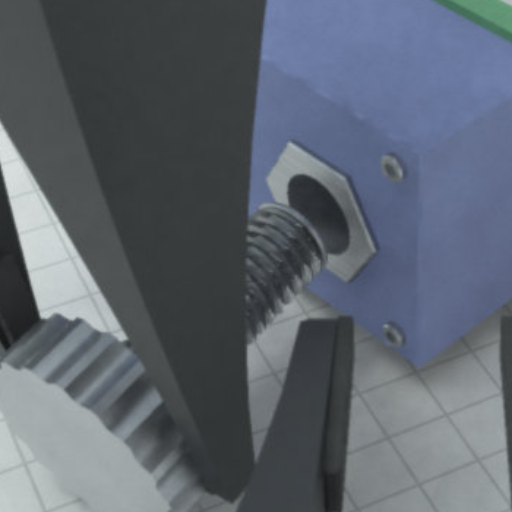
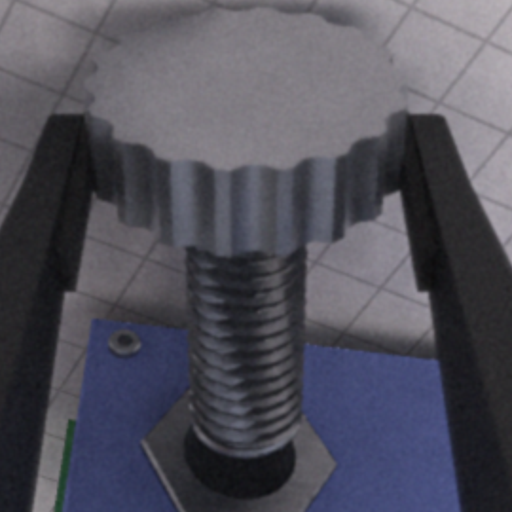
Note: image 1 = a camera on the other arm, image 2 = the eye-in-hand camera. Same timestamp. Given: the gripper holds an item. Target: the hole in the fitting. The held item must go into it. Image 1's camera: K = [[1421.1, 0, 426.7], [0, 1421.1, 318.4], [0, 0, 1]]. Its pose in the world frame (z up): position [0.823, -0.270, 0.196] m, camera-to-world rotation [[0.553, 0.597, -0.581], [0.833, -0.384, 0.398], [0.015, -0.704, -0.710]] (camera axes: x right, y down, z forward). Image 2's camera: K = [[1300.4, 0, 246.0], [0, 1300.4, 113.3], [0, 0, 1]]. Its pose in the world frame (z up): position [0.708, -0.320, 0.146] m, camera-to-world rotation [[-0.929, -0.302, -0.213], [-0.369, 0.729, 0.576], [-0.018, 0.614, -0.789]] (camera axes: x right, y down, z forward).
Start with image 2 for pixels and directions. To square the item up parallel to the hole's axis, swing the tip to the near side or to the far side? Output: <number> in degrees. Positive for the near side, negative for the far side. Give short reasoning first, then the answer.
If it were straight, the item would be seen about 40° from end-on
It's seen about 45° from end-on
Its tail end leans 45 - 40 = 5° to the far side, so its tip points to the near side
=> -5

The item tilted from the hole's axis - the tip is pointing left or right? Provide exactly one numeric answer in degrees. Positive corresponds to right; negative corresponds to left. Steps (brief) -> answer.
Tip at (246, 418)
50 mm back along its center line: (246, 115)
If it were straight, that would be at (312, 147)
The difference has a component of 73.4 px left
At about 8.43 px/mm, that's 73.4 / 8.43 = 8.7 mm
Its tail end leans asin(8.7 / 50) = 10° that way, so its tip points right
=> 10

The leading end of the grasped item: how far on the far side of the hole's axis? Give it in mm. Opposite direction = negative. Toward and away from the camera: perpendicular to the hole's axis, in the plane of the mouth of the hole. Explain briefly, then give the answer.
Image 2: tip at (246, 418), hole at (240, 450)
Image 1: tip at (294, 235), hole at (318, 214)
Let g be the gap along the axis, d the offset away from image 2's camera, and s the offset to the right in image 2
s ≈ -0.2 mm
In image 2 it looks 4.4 mm out along the axis: 0.62 g + 0.79 d = 4.4
In image 1 it looks 5.4 mm out along the axis: 0.87 g + 0.43 d + 0.26 s = 5.4
Solving: g = 5.7 mm, d = 1.1 mm
=> 1.1
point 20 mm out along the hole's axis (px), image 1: (232, 269)
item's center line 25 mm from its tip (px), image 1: (202, 328)
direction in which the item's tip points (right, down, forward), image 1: [0.57, -0.65, 0.50]
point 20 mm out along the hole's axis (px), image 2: (263, 357)
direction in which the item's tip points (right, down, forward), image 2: [0.00, 0.85, 0.52]
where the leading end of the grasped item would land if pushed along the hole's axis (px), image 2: (239, 444)
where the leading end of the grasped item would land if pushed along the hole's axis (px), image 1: (318, 219)

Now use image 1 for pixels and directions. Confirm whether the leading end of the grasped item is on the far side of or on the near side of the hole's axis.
far side
